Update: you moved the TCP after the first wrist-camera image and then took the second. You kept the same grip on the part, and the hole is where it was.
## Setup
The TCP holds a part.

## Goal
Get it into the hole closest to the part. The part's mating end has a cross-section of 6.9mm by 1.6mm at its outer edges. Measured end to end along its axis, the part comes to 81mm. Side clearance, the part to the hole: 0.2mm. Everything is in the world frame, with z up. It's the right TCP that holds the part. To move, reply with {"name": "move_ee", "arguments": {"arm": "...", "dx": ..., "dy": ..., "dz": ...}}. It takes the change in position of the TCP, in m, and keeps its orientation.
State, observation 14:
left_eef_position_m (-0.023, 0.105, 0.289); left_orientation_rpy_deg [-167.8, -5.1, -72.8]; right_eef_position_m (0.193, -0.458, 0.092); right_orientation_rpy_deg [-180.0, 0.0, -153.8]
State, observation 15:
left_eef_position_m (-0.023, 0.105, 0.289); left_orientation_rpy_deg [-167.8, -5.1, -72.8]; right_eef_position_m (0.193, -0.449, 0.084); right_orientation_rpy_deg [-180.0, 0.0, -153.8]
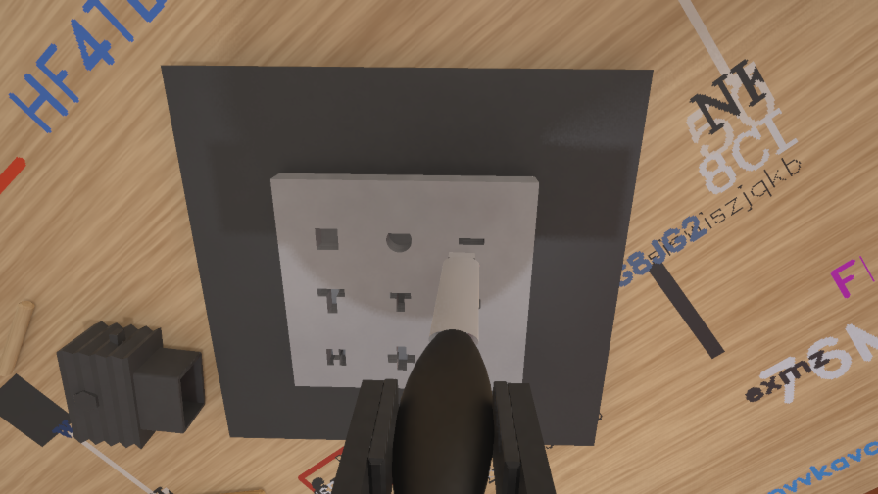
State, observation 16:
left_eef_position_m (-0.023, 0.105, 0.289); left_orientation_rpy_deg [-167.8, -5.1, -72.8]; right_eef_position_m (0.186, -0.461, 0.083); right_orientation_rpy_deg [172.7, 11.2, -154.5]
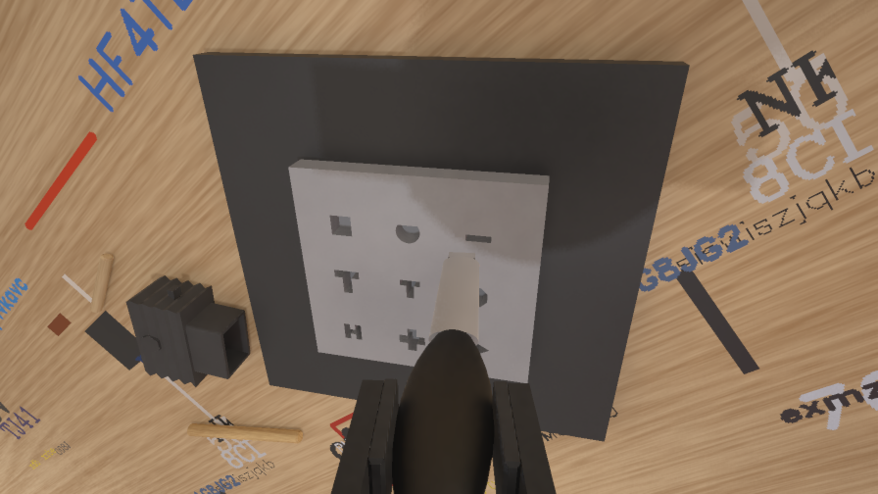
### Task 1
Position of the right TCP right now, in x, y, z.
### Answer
(0.186, -0.461, 0.083)
